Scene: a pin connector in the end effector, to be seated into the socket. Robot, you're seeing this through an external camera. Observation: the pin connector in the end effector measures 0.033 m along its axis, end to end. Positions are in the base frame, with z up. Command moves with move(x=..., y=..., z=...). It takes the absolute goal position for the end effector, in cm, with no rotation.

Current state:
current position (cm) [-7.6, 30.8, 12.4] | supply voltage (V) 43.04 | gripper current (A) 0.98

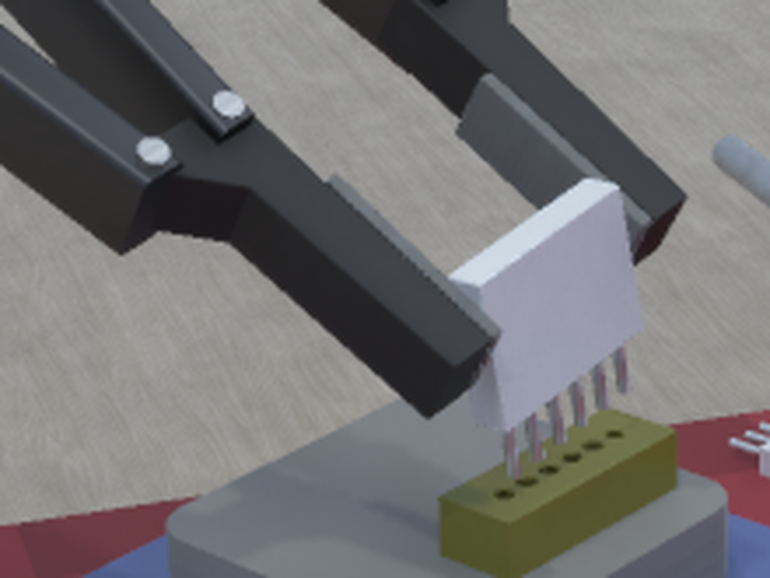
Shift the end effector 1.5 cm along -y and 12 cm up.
move(x=-7.6, y=29.3, z=24.4)
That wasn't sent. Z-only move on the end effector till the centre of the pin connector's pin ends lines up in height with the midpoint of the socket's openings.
move(x=-7.6, y=30.8, z=11.8)
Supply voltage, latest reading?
43.04 V
